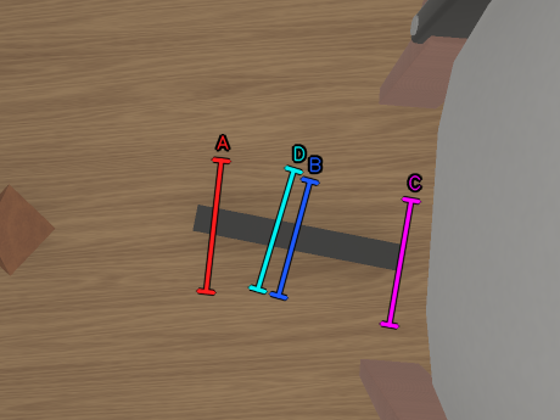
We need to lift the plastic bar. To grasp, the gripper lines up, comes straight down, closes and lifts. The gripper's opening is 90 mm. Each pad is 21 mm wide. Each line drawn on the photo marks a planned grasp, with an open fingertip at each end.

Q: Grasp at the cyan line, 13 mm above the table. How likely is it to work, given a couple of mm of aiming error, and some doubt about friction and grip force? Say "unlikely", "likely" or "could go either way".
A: likely
